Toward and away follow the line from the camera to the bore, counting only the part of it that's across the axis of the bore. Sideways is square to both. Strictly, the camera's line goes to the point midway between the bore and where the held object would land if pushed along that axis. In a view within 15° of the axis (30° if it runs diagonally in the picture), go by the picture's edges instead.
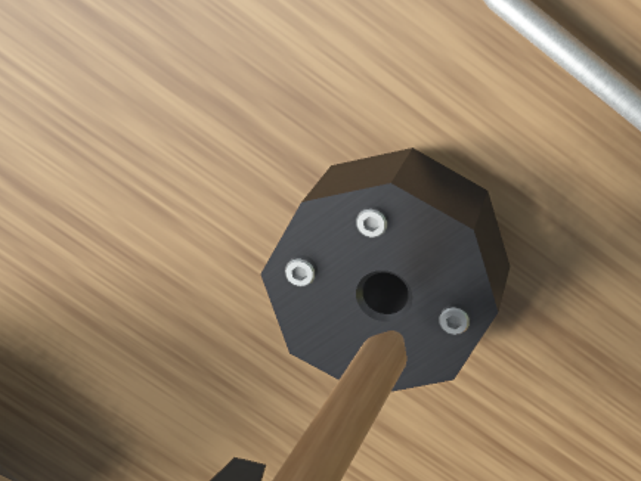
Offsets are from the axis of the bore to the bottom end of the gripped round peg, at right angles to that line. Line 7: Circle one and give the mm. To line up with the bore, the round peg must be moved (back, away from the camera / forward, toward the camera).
Forward, toward the camera, 1 mm
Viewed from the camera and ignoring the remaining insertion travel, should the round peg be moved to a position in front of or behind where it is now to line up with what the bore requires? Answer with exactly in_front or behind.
in_front
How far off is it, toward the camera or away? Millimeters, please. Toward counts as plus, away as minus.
-1 mm
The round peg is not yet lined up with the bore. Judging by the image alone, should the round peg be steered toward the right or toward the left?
Toward the left
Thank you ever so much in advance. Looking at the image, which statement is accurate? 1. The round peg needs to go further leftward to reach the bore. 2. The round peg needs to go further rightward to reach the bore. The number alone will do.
1
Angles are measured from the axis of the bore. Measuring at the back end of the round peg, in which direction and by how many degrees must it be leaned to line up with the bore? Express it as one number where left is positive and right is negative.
-5°
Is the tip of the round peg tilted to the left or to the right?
The tip is tilted to the right.
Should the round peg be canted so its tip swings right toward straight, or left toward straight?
Left
